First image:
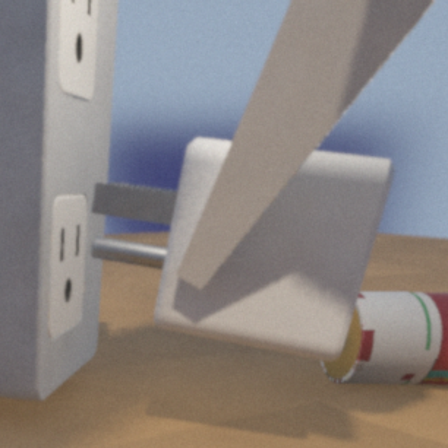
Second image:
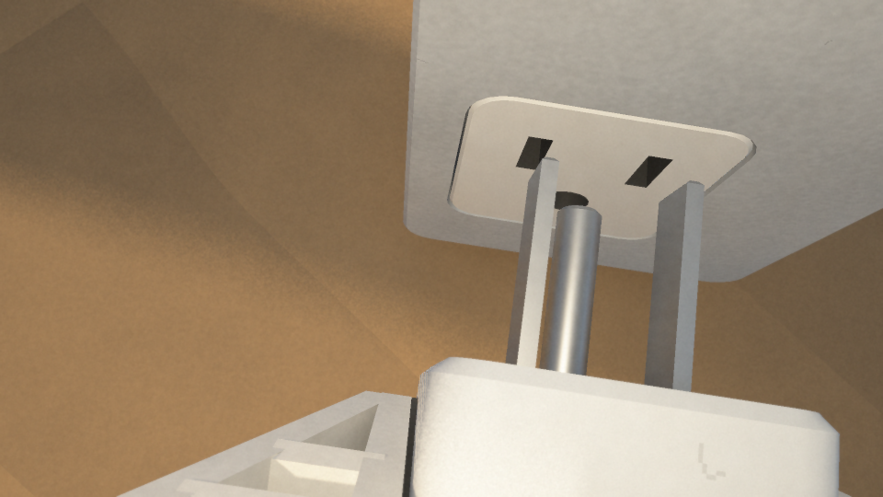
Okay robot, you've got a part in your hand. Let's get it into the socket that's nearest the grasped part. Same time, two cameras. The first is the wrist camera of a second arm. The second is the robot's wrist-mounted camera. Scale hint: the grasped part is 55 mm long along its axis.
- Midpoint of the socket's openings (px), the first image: x=69, y=265
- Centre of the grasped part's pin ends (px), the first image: x=96, y=220
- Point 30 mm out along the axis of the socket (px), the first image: x=201, y=273
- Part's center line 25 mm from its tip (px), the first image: x=209, y=237
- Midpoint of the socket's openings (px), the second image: x=577, y=182
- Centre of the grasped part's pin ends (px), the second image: x=595, y=195
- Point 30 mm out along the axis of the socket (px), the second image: x=556, y=448
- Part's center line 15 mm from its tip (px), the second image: x=580, y=347
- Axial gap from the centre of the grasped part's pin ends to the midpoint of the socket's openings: 6 mm
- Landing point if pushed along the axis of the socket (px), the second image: x=599, y=140
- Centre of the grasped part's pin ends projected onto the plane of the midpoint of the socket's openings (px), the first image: x=70, y=219

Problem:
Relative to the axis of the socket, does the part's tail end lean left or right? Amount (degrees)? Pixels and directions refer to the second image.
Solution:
1.7° left

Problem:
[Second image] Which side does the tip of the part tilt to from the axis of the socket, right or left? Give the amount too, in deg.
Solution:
1.7° right

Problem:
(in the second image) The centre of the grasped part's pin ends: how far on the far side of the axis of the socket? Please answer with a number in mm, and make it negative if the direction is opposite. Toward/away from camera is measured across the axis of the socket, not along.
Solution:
-10

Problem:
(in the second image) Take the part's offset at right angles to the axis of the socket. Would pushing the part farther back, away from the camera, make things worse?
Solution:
No

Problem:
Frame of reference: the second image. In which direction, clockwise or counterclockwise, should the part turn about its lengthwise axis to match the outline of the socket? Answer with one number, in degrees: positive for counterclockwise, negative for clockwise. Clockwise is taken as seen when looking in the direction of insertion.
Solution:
-0.1

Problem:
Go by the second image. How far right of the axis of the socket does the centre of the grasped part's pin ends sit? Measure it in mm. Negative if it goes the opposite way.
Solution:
2

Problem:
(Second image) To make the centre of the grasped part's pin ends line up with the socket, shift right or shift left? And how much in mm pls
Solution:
2 mm left

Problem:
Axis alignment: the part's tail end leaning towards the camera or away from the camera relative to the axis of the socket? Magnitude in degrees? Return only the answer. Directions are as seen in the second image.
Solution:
5.9° away

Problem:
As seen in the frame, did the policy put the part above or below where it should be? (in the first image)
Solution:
Above

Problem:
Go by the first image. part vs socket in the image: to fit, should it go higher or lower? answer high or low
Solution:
low
